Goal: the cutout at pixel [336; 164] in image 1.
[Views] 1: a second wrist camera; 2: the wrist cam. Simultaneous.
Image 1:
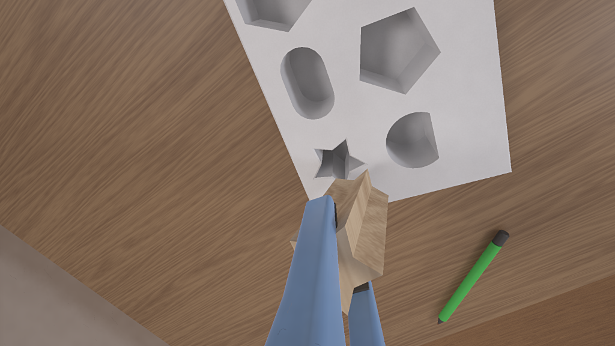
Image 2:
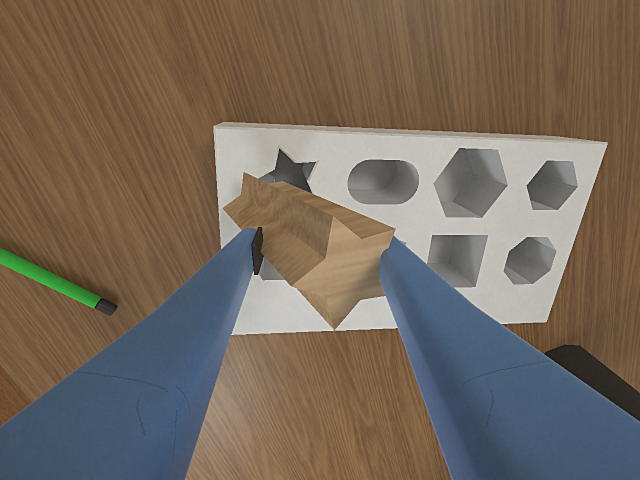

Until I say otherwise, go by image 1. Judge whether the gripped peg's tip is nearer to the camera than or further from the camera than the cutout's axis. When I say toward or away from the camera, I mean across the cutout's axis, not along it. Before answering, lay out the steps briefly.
Image 1: tip at (359, 194), cutout at (336, 164)
Image 2: tip at (257, 203), cutout at (289, 180)
Let g be the gap along the axis, d the offset away from image 1's camera, and s the offset to the right in image 1
s ≈ 13.3 mm
In image 1 it looks 18.6 mm out along the axis: 0.45 g + 0.89 d - 0.06 s = 18.6
In image 2 it looks 8.0 mm out along the axis: 0.21 g - 0.47 d + 0.86 s = 8.0
Solving: g = 15.2 mm, d = 14.1 mm
Answer: further
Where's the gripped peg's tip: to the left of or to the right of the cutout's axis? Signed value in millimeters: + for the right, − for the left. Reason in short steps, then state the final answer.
Tip at (359, 194), cutout at (336, 164)
Gap along the axis ≈ 15.4 mm
Pushed straight in, it lands at (358, 182)
Its miss has a component of 20.4 px to the right
Scale that way ≈ 1.54 px/mm
Offset = 20.4 / 1.54 = 13.2 mm
Answer: 13.2
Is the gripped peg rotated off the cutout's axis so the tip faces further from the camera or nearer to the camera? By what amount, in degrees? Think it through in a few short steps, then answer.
Tip at (359, 194)
50 mm back along its center line: (348, 223)
If it were straight, that would be at (364, 249)
The difference has a component of 22.6 px nearer to the camera
At about 1.64 px/mm, that's 22.6 / 1.64 = 13.8 mm
Its rear end leans asin(13.8 / 50) = 16° that way, so its tip points further from the camera
Answer: 16° further
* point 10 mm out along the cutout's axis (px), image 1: (336, 171)
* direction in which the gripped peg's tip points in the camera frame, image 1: [0.25, -0.21, 0.94]
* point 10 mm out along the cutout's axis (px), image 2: (290, 184)
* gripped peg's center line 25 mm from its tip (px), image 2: (272, 214)
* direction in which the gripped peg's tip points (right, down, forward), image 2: [-0.43, -0.29, 0.86]
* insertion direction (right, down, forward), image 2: [-0.13, -0.37, 0.92]
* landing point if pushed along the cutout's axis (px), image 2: (258, 196)
